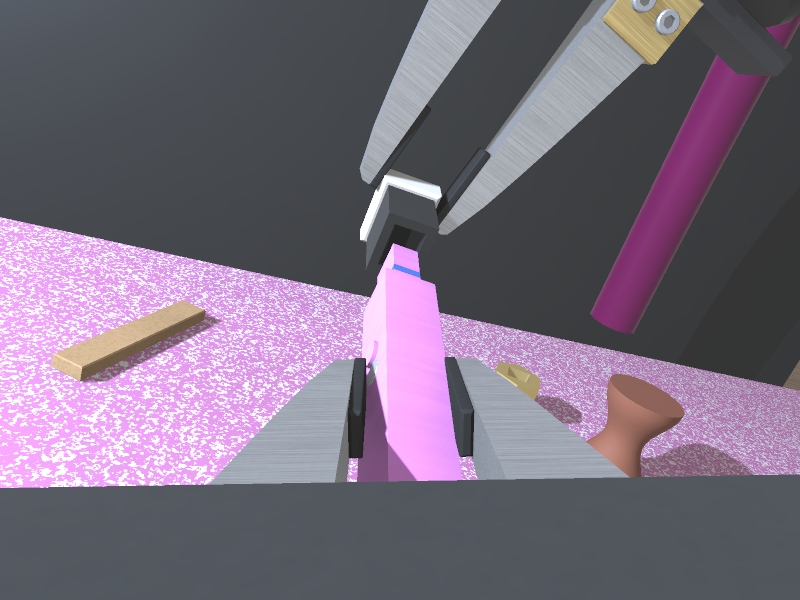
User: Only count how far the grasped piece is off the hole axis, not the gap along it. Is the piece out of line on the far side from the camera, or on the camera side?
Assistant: On the far side from the camera, 2 mm.

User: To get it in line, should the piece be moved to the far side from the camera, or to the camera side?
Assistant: To the camera side, 2 mm.

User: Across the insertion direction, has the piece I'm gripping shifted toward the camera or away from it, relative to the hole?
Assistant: It has shifted away from the camera.

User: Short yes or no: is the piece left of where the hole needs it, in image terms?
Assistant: Yes

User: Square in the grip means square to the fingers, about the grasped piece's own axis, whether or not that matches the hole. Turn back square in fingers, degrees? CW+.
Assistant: -22°

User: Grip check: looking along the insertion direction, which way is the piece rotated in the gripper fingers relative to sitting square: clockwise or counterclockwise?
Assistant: Clockwise
